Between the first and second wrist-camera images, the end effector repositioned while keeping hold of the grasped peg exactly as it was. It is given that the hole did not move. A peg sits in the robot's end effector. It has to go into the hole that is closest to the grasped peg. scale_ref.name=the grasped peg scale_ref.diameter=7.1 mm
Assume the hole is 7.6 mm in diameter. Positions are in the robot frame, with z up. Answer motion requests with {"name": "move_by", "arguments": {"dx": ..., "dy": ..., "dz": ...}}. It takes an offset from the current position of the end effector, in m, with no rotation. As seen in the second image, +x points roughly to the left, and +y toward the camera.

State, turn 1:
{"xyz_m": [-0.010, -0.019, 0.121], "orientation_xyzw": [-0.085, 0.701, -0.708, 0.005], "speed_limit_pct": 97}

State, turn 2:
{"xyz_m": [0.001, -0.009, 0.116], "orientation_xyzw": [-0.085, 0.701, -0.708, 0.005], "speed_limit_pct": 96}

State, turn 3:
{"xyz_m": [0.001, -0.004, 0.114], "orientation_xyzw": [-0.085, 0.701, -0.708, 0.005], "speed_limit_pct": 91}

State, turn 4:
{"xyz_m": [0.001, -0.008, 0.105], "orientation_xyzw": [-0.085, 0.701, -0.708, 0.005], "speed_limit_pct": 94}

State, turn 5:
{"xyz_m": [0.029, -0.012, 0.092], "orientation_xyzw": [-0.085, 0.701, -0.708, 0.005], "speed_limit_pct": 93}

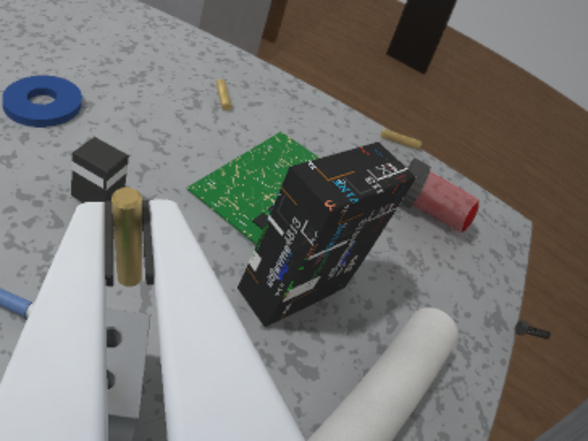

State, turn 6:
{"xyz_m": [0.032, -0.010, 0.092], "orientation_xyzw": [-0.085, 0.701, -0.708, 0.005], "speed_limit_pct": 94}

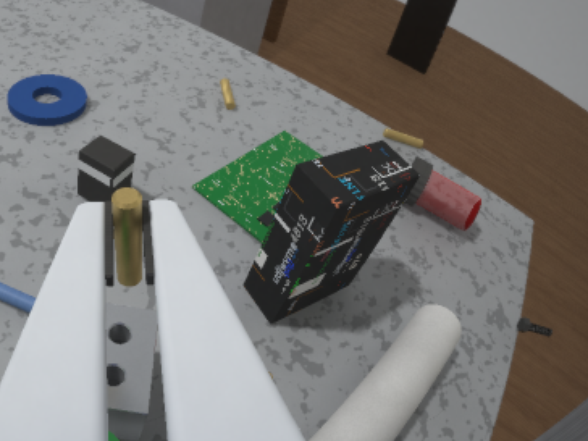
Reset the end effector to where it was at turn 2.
{"name": "move_by", "arguments": {"dx": -0.031, "dy": 0.001, "dz": 0.024}}
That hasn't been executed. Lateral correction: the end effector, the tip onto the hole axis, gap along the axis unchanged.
{"name": "move_by", "arguments": {"dx": 0.000, "dy": -0.001, "dz": 0.000}}
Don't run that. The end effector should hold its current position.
{"name": "move_by", "arguments": {"dx": 0.000, "dy": 0.000, "dz": 0.000}}
